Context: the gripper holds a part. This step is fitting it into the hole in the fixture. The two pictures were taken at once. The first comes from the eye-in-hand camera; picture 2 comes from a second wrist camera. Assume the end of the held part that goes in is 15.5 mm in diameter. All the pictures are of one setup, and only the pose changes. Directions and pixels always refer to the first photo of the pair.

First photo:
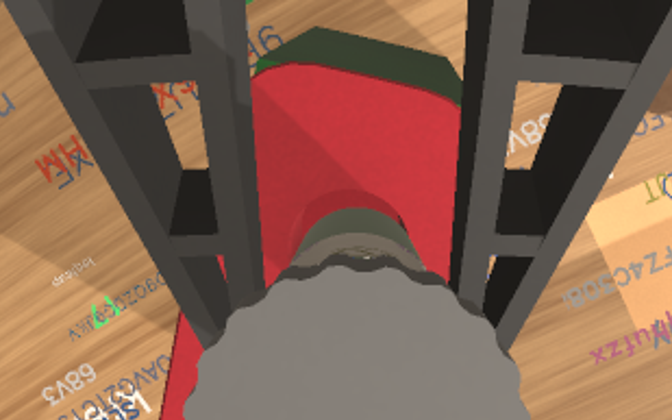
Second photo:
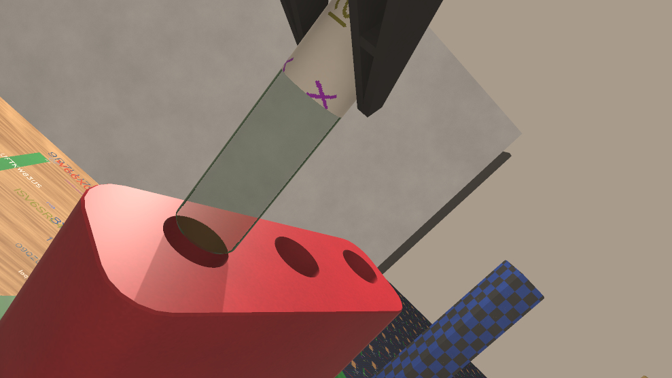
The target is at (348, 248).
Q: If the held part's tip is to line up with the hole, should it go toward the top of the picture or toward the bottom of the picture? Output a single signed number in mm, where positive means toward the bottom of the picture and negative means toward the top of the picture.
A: -1.9
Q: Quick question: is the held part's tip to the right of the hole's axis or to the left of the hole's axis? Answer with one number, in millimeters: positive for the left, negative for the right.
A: -1.1
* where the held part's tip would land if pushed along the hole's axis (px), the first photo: (356, 262)

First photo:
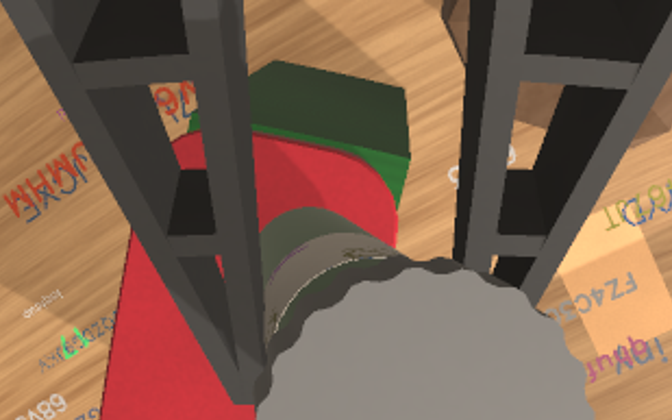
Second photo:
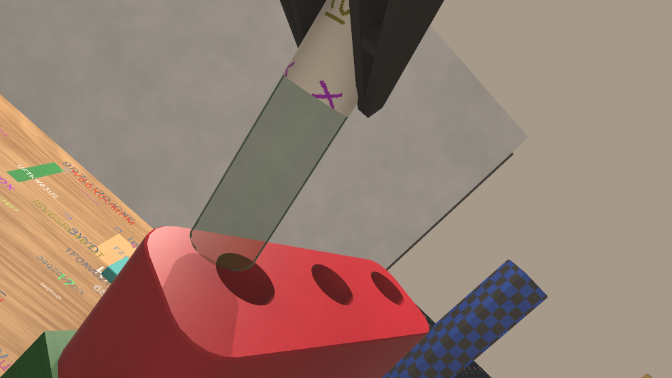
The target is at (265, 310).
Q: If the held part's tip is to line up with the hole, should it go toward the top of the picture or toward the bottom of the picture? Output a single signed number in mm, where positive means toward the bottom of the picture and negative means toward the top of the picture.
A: 6.7
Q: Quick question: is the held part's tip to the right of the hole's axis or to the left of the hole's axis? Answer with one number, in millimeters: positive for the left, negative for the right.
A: -6.1
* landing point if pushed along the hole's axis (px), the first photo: (309, 261)

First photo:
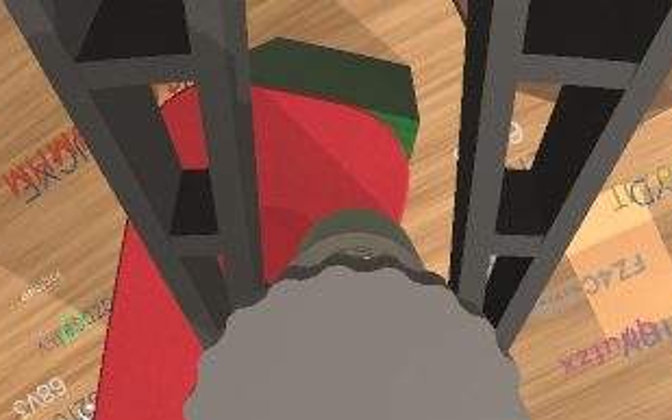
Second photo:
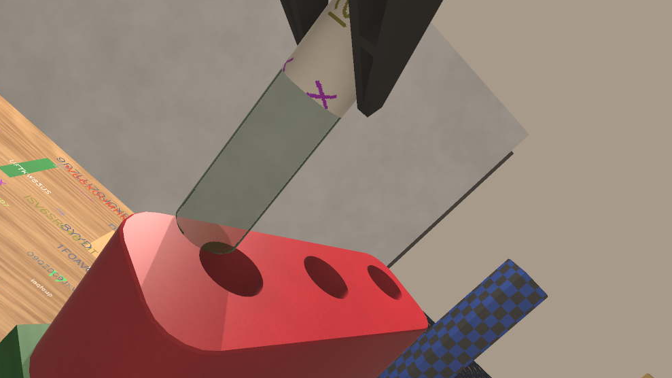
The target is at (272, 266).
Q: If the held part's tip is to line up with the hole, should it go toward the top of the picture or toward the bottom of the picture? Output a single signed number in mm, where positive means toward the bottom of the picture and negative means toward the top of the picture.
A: 0.2
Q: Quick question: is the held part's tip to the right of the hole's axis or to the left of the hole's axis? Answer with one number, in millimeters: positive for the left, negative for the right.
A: -11.0
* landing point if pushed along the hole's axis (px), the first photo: (356, 264)

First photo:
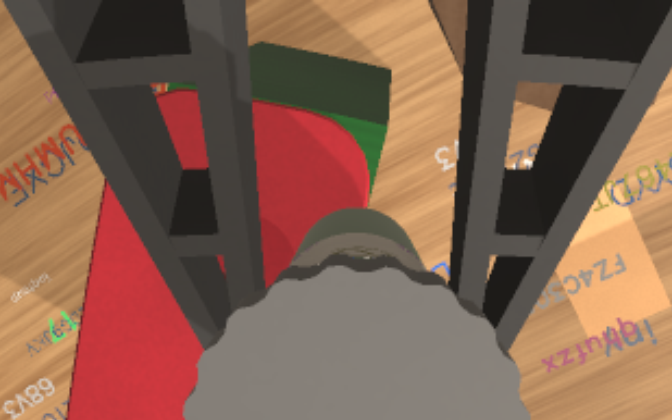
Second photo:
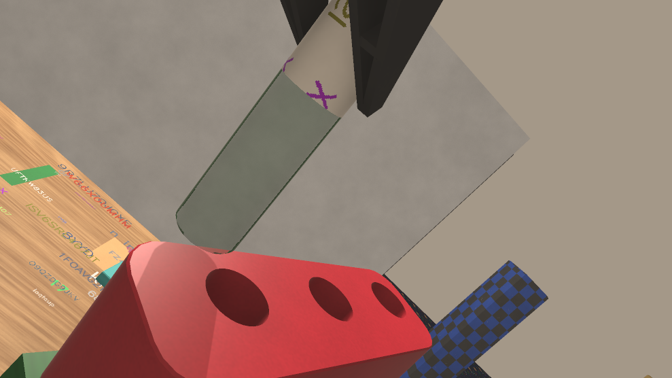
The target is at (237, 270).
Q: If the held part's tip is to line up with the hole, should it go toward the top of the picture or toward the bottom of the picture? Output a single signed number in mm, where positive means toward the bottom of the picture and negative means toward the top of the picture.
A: 1.0
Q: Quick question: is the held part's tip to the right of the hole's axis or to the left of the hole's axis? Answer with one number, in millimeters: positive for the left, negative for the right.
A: -16.1
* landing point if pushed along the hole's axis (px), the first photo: (356, 261)

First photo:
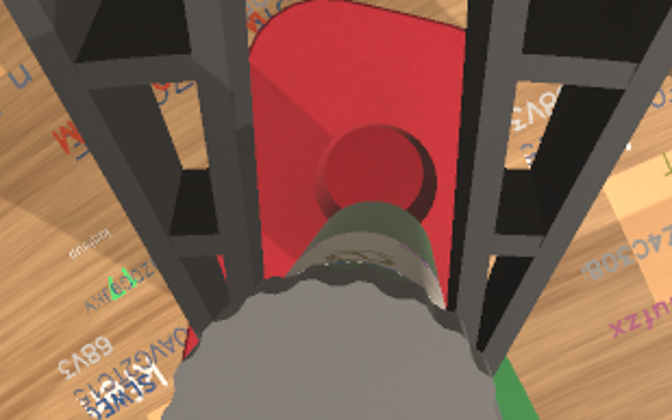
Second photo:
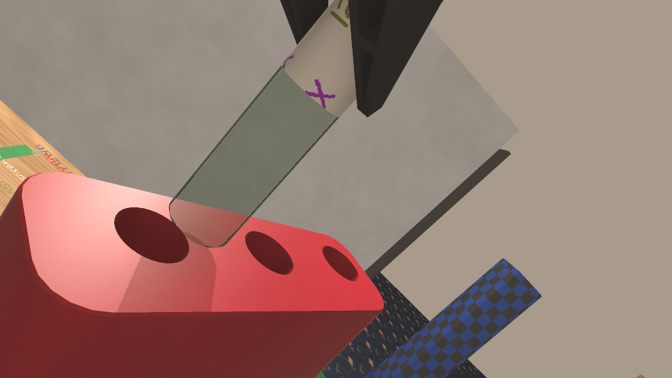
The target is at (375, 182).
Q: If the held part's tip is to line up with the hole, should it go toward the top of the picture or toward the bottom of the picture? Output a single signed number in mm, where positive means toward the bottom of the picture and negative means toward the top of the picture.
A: -9.9
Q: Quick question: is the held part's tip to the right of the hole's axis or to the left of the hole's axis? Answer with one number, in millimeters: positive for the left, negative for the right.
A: 0.3
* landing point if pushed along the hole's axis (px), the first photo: (372, 255)

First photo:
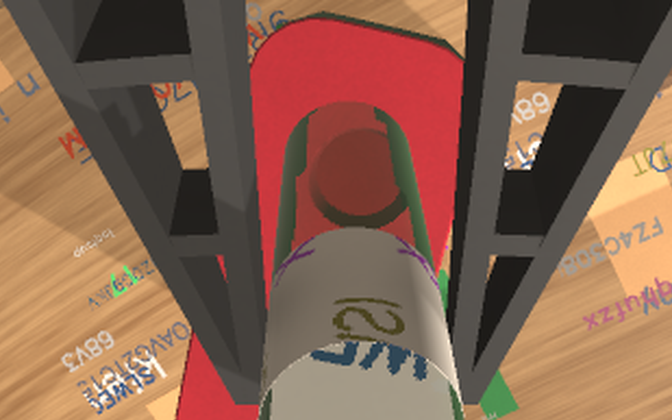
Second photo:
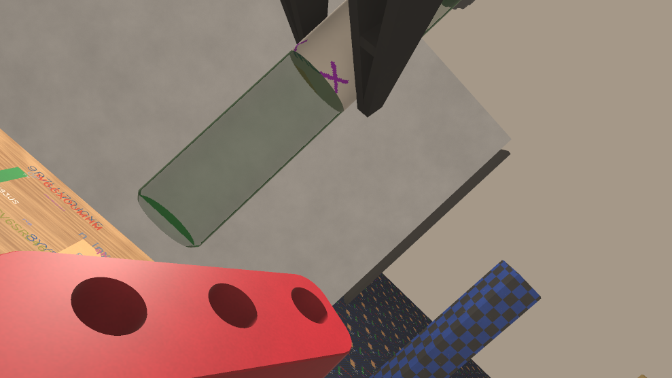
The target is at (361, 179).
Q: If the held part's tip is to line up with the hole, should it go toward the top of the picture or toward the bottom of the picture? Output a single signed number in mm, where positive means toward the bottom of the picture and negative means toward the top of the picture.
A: 3.8
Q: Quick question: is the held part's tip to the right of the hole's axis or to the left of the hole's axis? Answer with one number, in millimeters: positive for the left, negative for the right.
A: 1.8
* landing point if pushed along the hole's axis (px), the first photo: (348, 154)
